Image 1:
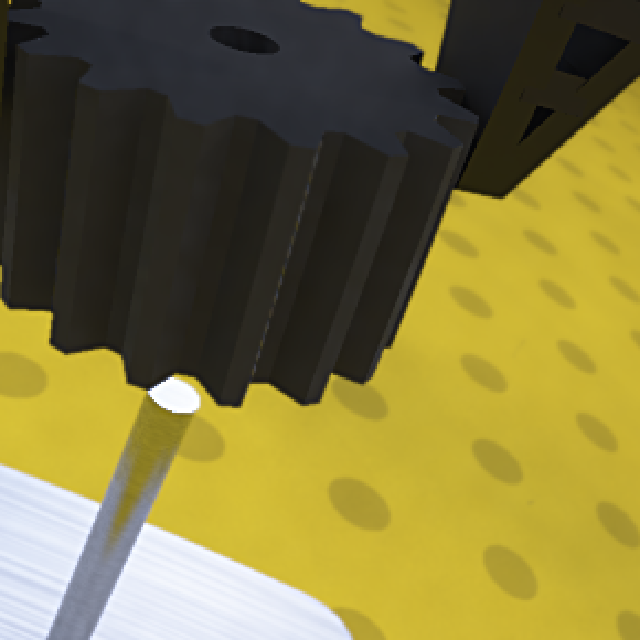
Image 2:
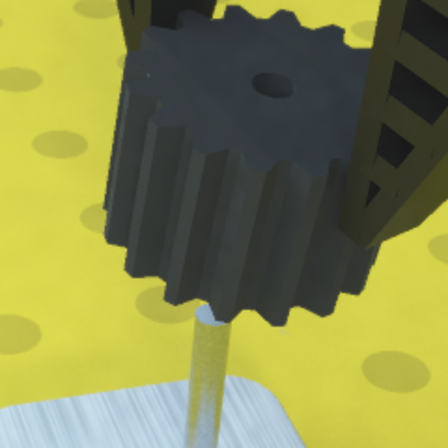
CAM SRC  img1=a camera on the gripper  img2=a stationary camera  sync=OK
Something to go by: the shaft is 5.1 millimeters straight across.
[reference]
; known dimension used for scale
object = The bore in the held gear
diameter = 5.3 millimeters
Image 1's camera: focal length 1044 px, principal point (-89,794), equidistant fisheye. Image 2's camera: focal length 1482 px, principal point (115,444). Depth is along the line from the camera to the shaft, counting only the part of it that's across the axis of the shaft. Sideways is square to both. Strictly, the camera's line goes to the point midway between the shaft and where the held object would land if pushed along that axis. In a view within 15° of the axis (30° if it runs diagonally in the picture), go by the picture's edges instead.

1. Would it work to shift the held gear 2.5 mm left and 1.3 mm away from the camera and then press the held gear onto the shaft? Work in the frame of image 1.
No. That move goes the wrong way. Tilt the held gear's tail end 6.9° right and 3.2° away from the camera, pivoting on its bottom. Move the held gear 2.5 mm right and 1.3 mm away from the camera. Then guide it straight on.
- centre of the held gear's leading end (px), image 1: (194,272)
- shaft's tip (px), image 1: (173,394)
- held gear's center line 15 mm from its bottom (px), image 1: (227,120)
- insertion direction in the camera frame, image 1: [-0.13, 0.45, 0.88]
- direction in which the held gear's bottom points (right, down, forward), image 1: [0.00, 0.45, 0.89]
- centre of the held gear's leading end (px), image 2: (238,233)
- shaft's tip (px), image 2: (213,314)
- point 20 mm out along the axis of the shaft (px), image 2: (226,185)
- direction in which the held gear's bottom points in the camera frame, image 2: [-0.12, 0.68, 0.72]
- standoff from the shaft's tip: 14.2 mm
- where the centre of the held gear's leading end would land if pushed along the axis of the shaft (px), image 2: (228,323)
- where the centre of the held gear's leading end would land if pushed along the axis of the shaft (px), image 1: (146,392)
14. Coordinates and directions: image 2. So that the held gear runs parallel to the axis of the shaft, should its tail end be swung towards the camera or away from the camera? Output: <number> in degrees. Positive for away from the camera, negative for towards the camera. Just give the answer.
+5.2
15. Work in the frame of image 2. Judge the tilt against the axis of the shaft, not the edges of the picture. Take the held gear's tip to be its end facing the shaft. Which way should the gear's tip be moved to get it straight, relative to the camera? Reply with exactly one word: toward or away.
toward
